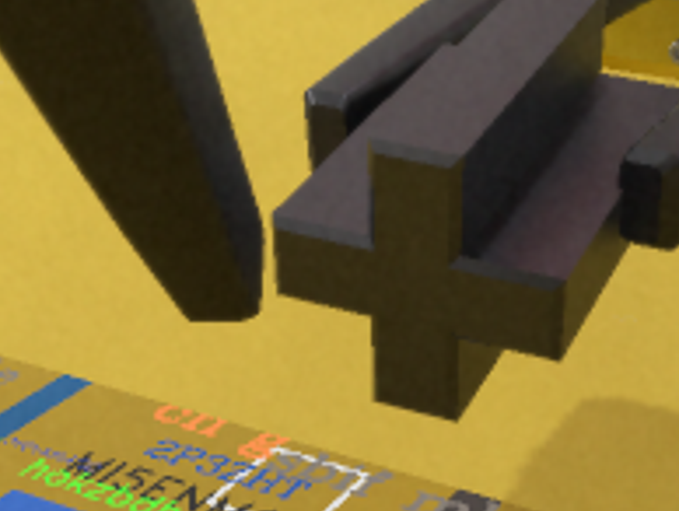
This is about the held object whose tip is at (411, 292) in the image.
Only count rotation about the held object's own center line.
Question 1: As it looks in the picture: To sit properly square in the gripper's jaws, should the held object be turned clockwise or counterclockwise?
Counterclockwise
